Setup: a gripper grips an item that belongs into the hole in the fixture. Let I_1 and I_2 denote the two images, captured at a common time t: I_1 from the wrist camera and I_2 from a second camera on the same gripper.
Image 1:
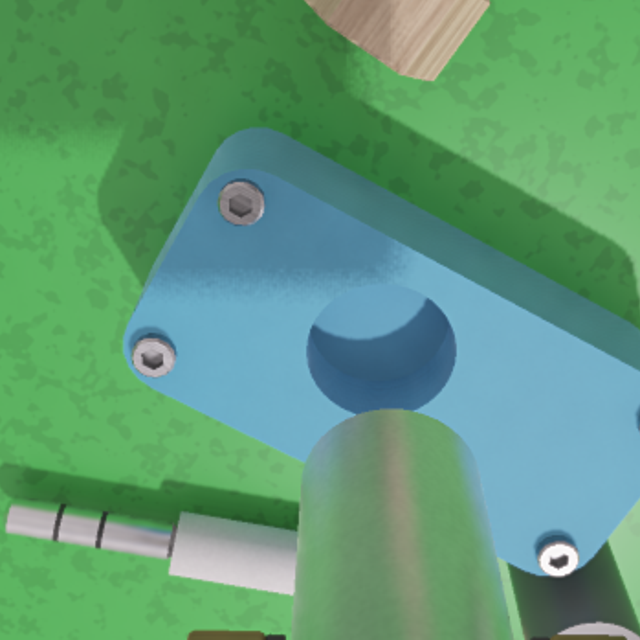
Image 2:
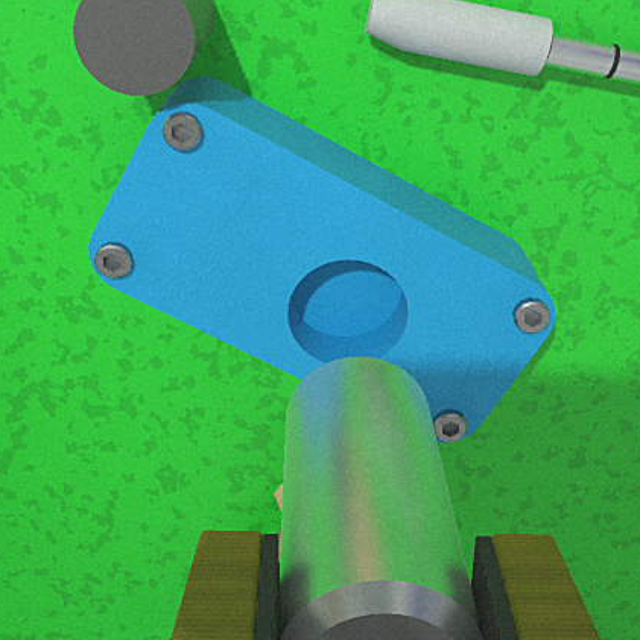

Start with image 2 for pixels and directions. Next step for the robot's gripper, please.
It's lined up and straight, so push it straight in.
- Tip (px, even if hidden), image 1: (389, 476)
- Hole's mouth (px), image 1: (381, 352)
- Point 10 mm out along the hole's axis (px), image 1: (384, 387)
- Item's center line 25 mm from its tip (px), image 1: (400, 631)
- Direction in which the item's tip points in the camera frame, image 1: [0.02, -0.34, 0.94]
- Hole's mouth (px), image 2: (347, 314)
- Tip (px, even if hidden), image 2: (356, 411)
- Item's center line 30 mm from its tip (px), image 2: (371, 567)
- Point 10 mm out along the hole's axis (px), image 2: (350, 342)
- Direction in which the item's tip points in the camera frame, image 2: [0.00, -0.34, 0.94]
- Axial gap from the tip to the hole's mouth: 30.2 mm
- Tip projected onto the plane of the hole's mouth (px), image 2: (348, 312)
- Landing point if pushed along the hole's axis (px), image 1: (380, 354)
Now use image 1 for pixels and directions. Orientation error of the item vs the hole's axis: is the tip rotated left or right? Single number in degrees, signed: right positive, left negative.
0
